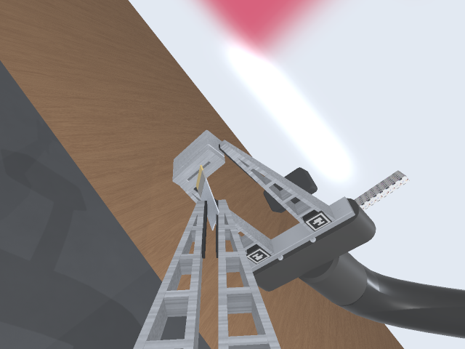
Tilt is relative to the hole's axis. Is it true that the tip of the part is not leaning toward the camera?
No
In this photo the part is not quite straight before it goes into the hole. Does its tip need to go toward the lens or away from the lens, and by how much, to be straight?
Away from the lens, 13.5°
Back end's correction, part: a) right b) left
b
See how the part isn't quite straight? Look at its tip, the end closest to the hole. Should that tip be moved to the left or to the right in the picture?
Right
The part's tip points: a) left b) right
a
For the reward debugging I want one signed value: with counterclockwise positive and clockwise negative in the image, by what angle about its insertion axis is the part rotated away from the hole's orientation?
37.1°
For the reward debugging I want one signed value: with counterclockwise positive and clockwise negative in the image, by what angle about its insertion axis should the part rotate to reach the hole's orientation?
-37.1°
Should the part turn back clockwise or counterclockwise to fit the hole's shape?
clockwise
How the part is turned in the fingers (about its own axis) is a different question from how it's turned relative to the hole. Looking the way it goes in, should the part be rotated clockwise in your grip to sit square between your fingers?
No
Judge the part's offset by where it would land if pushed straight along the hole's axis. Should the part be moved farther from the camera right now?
Yes
